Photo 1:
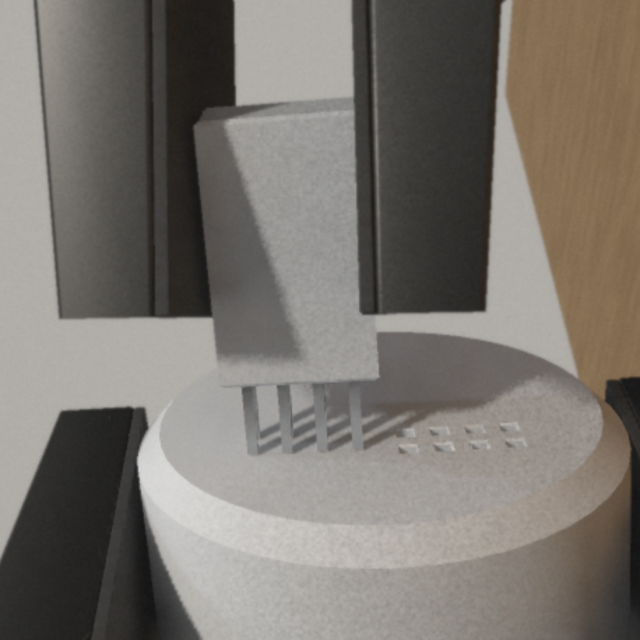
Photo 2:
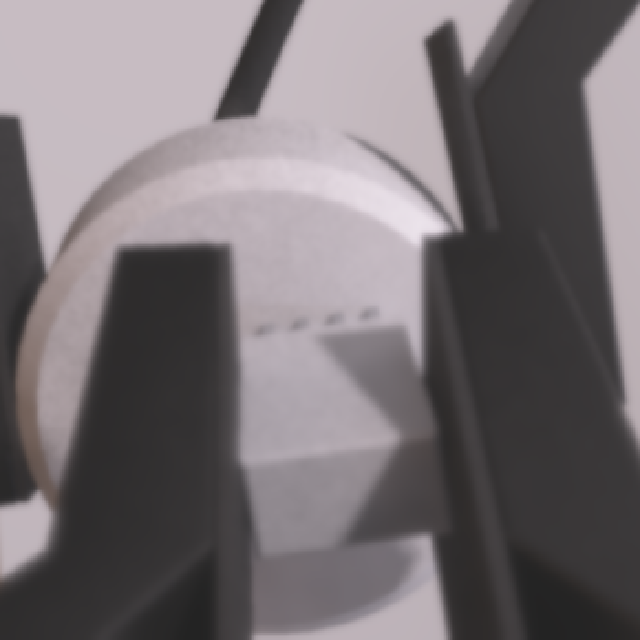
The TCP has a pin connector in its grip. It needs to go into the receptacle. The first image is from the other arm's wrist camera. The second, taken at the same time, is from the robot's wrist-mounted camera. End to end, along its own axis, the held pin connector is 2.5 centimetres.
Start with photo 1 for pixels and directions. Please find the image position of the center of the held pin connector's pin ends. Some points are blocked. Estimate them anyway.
(305, 441)

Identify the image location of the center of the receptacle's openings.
(459, 437)

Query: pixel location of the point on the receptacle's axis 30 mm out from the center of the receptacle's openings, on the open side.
(442, 20)

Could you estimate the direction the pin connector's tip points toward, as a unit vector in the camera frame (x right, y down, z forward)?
[0.09, 0.96, 0.25]

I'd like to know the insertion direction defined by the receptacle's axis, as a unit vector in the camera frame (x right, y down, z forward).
[0.09, 0.96, 0.25]

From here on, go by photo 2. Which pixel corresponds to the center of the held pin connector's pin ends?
(324, 336)

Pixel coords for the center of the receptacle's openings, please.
(173, 355)

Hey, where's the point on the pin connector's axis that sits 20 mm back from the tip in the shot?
(341, 459)

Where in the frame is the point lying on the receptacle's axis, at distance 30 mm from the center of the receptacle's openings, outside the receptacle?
(142, 568)

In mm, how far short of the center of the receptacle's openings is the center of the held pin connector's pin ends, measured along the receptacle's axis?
0.1 mm

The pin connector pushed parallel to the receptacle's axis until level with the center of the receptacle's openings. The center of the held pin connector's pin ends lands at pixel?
(324, 335)

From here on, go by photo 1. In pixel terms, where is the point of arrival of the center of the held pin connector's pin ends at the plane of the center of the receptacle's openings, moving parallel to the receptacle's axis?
(305, 443)

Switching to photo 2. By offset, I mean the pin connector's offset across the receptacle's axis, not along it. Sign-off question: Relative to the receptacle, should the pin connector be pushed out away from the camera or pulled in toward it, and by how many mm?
Out away from the camera, 1.8 mm

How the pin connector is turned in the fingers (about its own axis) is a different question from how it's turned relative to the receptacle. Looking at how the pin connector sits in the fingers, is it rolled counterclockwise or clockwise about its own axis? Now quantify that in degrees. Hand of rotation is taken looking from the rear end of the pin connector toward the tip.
counterclockwise, 7 deg

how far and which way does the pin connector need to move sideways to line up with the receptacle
11.0 mm left

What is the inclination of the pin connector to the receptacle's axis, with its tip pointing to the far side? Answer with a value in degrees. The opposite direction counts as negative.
0

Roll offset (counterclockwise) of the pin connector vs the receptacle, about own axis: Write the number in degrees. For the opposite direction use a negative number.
-1

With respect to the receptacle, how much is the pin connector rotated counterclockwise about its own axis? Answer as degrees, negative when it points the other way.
-1
